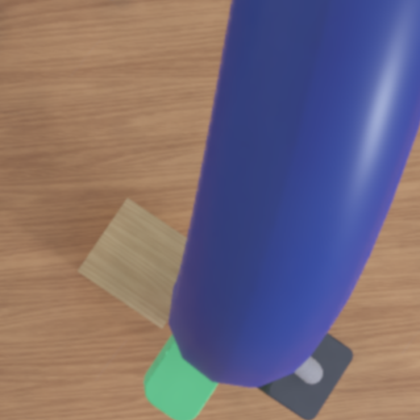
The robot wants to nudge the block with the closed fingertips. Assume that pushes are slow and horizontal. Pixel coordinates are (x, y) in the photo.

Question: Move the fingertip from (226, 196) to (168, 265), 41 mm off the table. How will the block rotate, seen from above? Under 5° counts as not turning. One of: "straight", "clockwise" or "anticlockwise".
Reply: clockwise
